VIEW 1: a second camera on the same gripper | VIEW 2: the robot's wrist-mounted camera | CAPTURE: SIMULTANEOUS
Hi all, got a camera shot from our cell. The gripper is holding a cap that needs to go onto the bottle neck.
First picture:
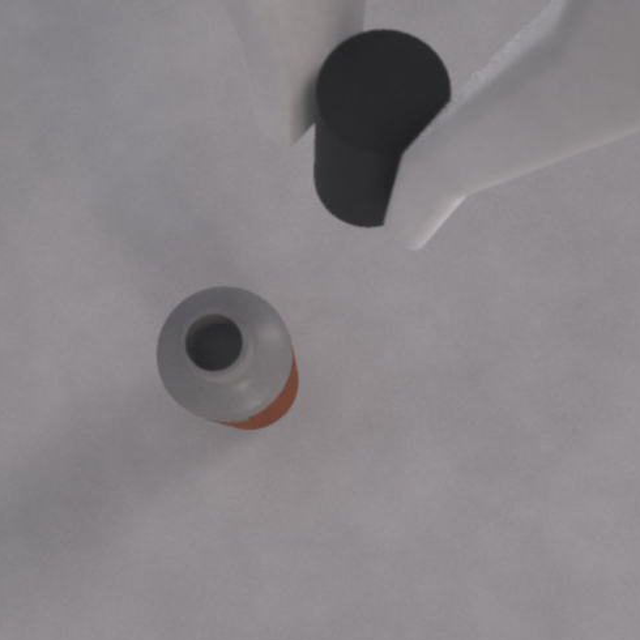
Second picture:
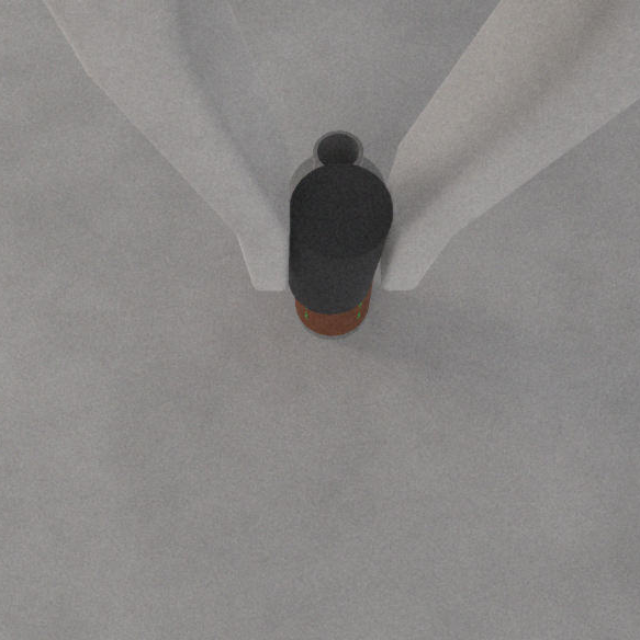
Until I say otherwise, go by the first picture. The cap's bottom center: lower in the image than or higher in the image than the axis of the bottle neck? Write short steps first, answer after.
Bottom at (368, 176), bottle neck at (213, 342)
Gap along the axis ≈ 8.9 mm
Pushed straight on, it lands at (365, 191)
Its miss has a component of 150.0 px up in the image
Scale that way ≈ 5.55 px/mm
Offset = 150.0 / 5.55 = 27.0 mm
So: Higher
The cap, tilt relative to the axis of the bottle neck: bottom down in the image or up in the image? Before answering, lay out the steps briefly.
Bottom at (368, 176)
20 mm back along its center line: (378, 121)
If it were straight, that would be at (376, 134)
The difference has a component of 13.0 px up in the image
At about 6.65 px/mm, that's 13.0 / 6.65 = 2.0 mm
Its top leans asin(2.0 / 20) = 6° that way, so its bottom points down in the image
So: Down
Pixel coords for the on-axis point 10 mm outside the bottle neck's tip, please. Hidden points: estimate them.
(206, 335)
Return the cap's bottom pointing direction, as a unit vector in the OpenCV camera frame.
[0.02, 0.18, 0.98]
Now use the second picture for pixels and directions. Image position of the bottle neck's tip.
(338, 151)
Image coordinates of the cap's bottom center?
(329, 275)
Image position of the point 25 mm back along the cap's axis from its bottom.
(339, 221)
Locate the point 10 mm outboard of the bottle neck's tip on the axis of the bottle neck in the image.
(339, 123)
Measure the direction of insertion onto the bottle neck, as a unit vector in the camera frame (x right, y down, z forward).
[0.07, 0.26, 0.96]
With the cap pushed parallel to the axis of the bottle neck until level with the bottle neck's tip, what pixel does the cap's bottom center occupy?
(329, 293)
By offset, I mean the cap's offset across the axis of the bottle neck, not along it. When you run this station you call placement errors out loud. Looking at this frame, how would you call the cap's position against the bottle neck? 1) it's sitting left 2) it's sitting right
1
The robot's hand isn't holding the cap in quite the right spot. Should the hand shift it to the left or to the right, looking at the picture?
It should shift it to the right.
